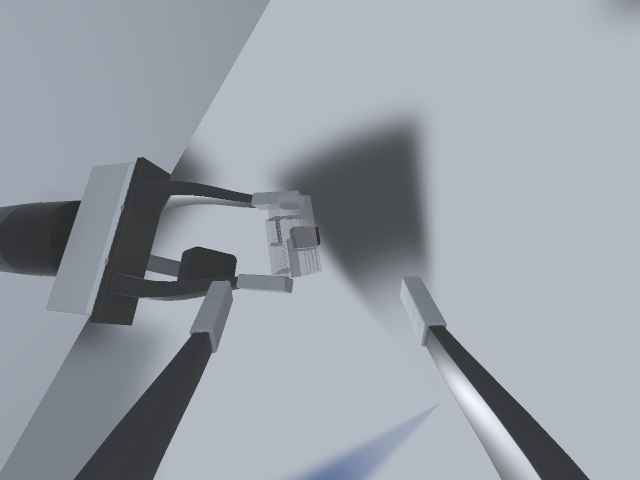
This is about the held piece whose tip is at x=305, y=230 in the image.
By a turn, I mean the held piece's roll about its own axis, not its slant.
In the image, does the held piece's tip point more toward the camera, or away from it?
Toward
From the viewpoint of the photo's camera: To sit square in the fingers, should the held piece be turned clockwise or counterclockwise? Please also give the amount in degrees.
Clockwise, 17 degrees
